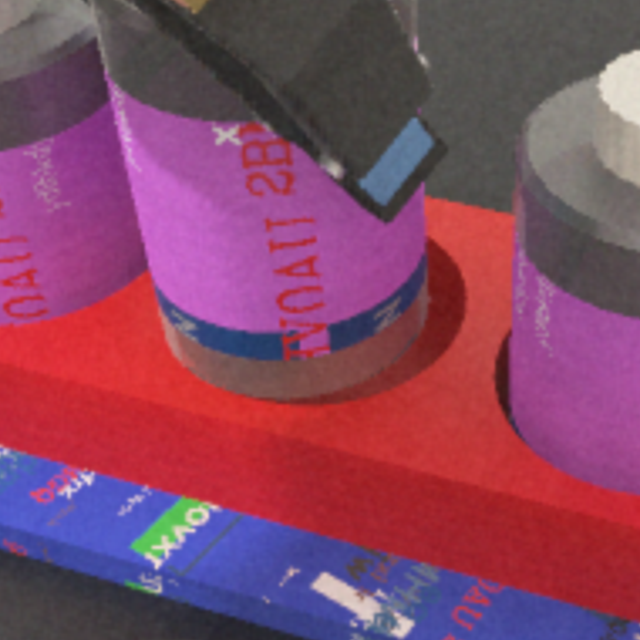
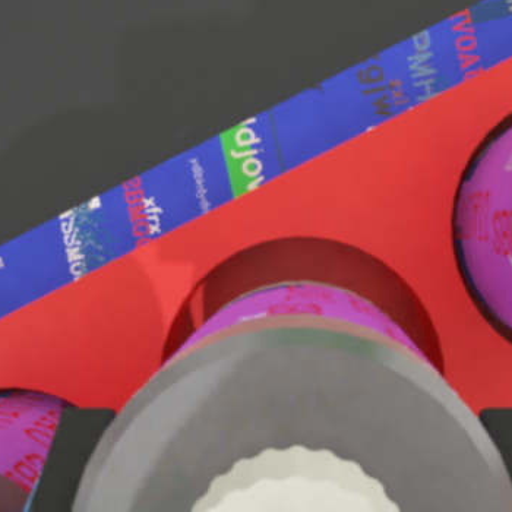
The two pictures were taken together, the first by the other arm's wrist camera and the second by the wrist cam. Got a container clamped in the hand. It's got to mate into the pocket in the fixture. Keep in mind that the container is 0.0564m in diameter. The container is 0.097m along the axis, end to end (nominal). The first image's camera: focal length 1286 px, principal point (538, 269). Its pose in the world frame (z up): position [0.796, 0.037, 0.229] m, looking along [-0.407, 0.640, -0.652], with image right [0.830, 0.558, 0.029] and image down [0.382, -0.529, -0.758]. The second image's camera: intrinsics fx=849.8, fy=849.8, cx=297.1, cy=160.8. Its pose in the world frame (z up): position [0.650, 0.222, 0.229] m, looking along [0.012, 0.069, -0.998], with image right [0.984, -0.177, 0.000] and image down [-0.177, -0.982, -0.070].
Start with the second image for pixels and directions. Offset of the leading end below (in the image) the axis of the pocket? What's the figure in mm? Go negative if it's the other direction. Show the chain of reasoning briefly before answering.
Leading end at (300, 409), pocket at (302, 379)
Gap along the axis ≈ 0.6 mm
Pushed straight in, it lands at (300, 408)
Its miss has a component of 29.3 px down in the image
Scale that way ≈ 4.61 px/mm
Offset = 29.3 / 4.61 = 6.4 mm
Answer: 6.4
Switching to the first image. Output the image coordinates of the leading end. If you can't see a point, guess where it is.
(298, 311)
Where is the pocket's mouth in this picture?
(323, 300)
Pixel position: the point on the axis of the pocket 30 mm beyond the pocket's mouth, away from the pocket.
(311, 191)
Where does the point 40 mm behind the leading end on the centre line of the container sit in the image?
(278, 160)
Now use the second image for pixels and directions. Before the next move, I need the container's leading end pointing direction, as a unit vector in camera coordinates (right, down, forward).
[0.01, 0.07, 1.00]
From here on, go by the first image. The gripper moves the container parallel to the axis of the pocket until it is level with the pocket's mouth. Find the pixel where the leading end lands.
(298, 313)
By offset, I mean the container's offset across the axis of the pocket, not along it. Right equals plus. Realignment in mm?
5.5 mm
